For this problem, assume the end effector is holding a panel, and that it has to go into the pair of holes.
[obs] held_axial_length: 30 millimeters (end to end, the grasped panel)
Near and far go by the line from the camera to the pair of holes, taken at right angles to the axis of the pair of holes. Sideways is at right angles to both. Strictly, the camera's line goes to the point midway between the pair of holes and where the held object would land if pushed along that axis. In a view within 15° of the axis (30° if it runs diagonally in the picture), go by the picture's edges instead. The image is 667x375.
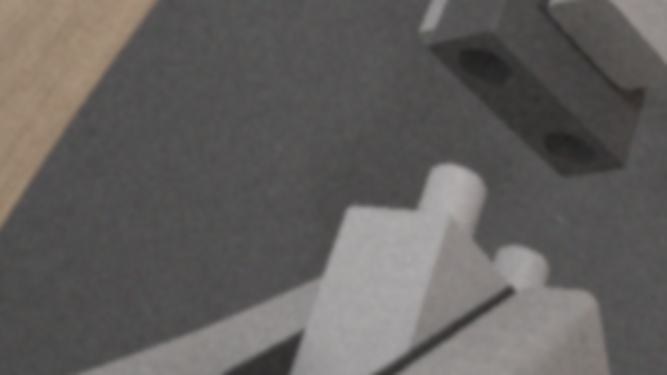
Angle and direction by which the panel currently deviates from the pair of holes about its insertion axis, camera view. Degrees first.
14.2° clockwise

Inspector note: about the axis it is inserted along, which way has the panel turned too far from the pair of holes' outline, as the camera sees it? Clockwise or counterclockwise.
clockwise

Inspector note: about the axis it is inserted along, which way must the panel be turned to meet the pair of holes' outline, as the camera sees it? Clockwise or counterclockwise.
counterclockwise
